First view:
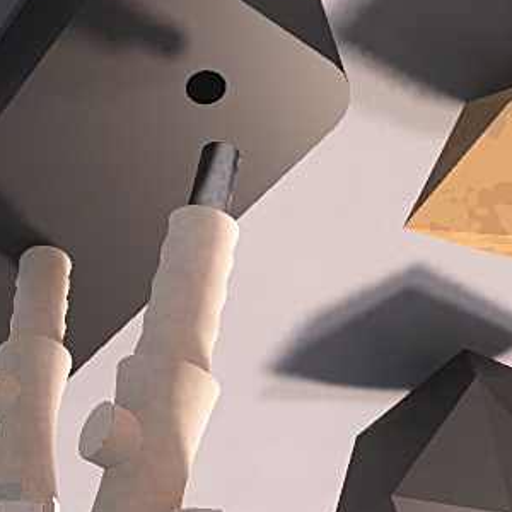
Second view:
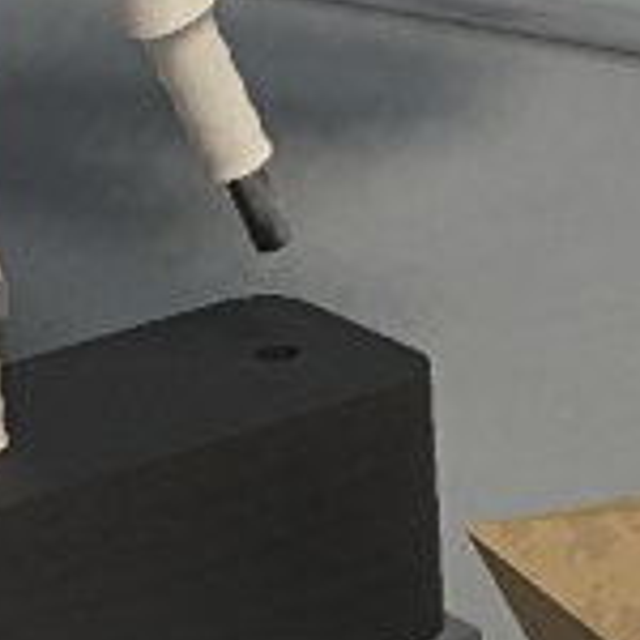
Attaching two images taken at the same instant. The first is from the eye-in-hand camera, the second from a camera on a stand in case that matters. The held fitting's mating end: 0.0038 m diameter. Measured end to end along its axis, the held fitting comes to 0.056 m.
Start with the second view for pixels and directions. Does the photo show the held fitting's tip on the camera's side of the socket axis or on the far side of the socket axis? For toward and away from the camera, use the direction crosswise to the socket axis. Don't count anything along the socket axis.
camera's side
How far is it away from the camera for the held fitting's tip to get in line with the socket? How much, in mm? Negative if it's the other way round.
1
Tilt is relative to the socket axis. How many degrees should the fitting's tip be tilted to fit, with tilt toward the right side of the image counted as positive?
-18°
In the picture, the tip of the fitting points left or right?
right
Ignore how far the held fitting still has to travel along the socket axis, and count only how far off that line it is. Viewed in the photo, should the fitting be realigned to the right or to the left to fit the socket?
Left
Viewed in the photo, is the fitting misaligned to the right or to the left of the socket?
Right
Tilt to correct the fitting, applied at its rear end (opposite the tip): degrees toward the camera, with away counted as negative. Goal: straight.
-9°
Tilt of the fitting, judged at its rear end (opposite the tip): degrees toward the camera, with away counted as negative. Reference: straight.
9°
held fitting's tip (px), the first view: (221, 153)
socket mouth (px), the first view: (206, 87)
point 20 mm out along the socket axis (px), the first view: (218, 210)
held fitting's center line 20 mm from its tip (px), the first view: (178, 336)
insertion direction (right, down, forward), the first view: [0.04, -0.63, 0.78]
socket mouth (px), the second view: (276, 353)
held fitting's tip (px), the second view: (274, 242)
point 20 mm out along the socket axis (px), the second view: (259, 141)
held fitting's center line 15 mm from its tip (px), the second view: (210, 100)
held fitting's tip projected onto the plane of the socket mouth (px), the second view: (283, 355)
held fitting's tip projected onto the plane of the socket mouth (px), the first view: (214, 91)
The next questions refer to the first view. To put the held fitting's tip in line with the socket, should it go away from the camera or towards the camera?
towards
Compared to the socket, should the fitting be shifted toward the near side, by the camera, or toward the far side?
Toward the near side, 1 mm.
